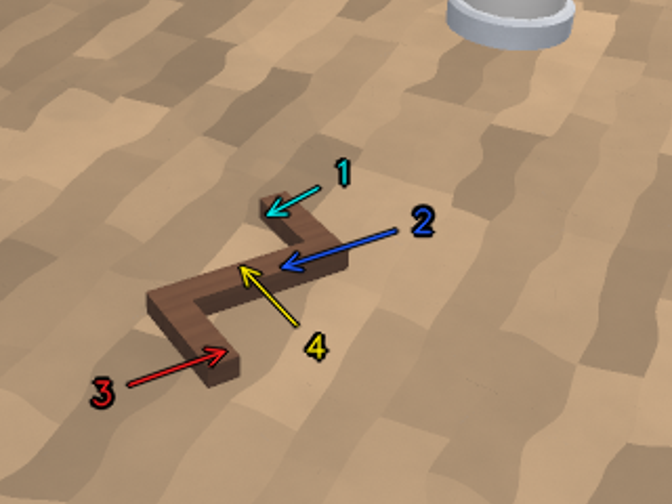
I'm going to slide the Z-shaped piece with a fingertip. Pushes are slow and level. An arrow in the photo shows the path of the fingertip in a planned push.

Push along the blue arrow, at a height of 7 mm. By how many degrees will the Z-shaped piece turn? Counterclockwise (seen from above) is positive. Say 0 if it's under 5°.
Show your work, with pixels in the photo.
The push goes from (395, 231) to (283, 267).
In the photo, it goes mostly left.
The center of mass is at (250, 280).
The push's line passes through the center of mass.
Pushing left, through the center of mass, slides it with almost no turn.
Answer: 0
